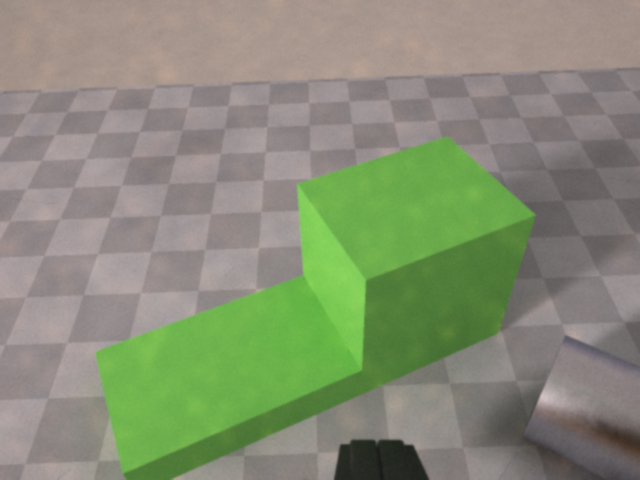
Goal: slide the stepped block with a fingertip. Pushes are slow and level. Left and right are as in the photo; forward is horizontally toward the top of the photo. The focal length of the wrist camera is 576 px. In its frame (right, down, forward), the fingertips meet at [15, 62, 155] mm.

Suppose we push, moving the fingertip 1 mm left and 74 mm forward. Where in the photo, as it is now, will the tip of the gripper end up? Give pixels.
[360, 269]

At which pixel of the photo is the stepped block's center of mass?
[360, 291]

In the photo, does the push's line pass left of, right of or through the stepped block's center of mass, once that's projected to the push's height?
Through it

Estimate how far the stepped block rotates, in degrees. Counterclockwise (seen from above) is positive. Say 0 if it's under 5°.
0
